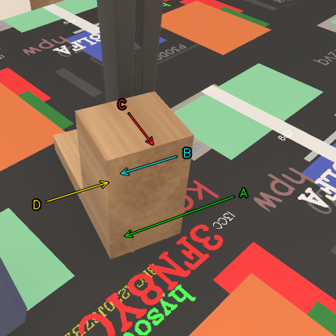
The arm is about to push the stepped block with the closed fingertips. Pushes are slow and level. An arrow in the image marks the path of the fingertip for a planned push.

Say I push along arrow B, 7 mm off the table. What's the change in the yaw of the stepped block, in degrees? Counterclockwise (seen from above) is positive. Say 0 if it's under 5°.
26
